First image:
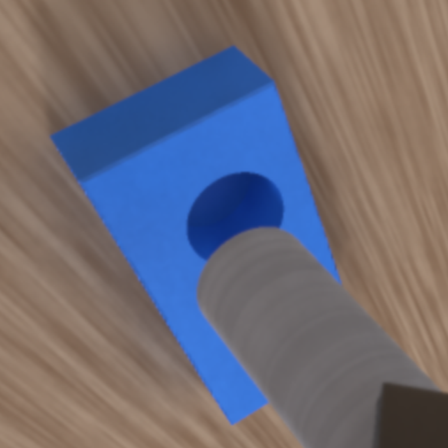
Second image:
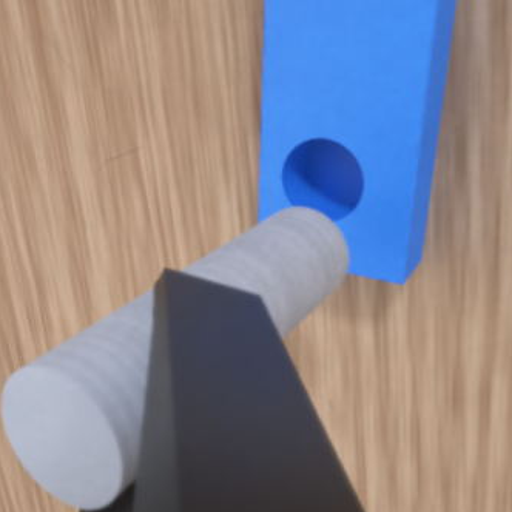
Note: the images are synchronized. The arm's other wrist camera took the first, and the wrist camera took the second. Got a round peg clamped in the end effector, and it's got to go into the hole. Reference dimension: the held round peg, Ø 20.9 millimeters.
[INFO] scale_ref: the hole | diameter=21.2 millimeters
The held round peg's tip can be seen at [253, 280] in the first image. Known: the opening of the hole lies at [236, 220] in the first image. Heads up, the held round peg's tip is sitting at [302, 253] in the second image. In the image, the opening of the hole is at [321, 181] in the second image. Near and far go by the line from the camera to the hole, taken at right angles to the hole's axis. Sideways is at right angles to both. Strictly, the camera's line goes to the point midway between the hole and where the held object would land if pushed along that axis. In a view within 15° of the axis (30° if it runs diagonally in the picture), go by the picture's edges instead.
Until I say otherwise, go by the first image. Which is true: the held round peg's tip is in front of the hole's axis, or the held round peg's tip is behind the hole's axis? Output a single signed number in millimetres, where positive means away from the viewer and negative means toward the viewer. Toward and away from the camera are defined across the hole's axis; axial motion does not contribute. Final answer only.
-9.3
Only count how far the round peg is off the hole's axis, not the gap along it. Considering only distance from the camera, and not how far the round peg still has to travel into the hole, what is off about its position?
It is too close to the camera
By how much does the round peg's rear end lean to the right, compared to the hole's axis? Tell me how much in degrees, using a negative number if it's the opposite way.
1
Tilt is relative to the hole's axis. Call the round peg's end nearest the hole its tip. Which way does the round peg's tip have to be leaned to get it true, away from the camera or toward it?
Away
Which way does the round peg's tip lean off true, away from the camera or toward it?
Toward
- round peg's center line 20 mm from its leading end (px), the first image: [311, 348]
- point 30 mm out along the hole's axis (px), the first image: [307, 303]
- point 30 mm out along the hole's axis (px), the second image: [268, 217]
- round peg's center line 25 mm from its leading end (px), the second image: [247, 295]
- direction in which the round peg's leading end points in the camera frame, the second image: [0.55, -0.33, 0.77]
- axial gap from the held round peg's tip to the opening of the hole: 26.5 mm
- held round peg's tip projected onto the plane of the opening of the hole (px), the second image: [344, 216]
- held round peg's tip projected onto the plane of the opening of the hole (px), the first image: [192, 204]
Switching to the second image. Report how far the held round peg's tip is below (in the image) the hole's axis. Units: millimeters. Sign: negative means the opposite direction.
8.0
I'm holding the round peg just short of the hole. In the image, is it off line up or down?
down
